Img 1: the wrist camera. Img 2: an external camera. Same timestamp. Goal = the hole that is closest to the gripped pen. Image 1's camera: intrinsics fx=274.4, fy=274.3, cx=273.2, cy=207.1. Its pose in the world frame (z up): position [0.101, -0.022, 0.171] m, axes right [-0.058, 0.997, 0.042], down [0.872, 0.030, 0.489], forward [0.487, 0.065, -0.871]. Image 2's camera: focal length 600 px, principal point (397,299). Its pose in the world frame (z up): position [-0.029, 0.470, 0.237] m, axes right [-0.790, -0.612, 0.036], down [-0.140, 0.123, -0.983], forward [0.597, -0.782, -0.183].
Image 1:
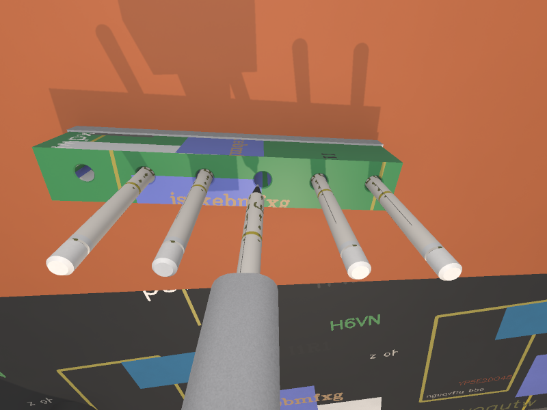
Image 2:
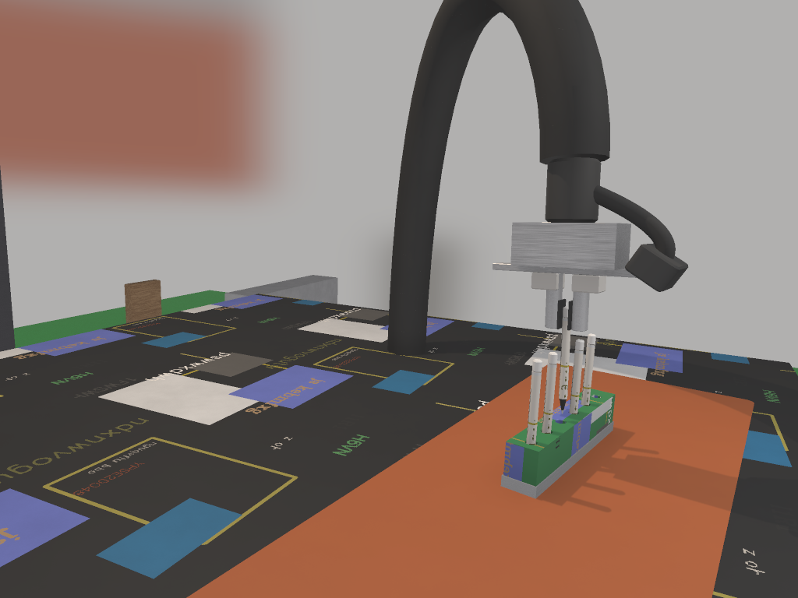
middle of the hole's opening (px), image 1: (262,180)
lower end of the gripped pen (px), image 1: (257,185)
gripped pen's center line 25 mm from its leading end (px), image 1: (254,212)
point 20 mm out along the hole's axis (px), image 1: (263,197)
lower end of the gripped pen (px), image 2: (562,413)
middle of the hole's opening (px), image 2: (560,421)
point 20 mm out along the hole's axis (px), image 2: (562,399)
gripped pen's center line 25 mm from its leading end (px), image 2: (563,386)
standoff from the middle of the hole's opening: 6 mm
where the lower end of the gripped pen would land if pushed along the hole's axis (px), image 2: (561,420)
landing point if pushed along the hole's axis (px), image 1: (257,179)
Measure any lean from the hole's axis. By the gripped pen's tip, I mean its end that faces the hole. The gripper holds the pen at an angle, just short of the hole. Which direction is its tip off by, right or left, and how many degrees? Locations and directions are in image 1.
Right, 2 degrees
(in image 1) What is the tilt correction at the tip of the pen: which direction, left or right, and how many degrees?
Left, 2°
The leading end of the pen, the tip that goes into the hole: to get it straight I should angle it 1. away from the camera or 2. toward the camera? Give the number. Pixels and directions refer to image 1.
1
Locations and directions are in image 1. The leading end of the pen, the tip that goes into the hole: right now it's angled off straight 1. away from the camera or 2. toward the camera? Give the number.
2
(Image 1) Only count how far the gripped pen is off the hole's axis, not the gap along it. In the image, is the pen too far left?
Yes
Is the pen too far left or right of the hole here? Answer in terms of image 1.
left
